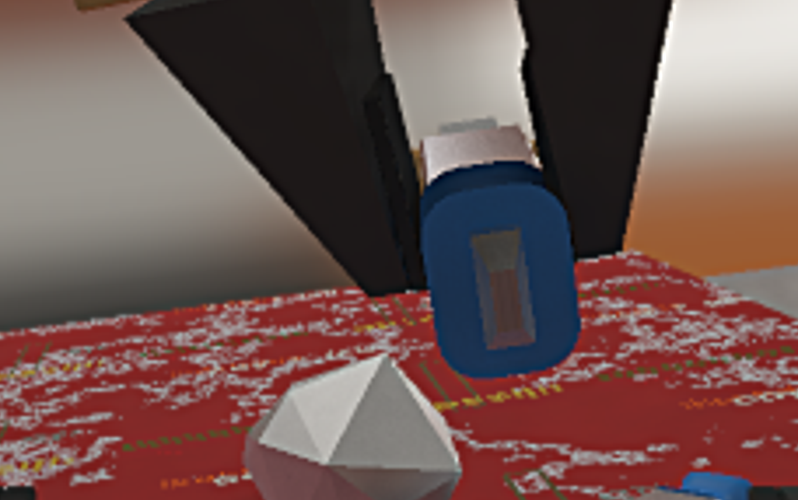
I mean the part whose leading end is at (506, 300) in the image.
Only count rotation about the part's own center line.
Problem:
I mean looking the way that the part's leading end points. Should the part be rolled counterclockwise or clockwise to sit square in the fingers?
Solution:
Clockwise

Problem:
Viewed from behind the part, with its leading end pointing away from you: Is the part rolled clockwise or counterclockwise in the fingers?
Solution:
Counterclockwise

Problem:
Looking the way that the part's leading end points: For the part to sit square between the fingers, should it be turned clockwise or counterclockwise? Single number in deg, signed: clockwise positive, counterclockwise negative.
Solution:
+4

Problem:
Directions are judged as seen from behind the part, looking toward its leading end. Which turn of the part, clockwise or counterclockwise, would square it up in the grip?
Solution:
Clockwise
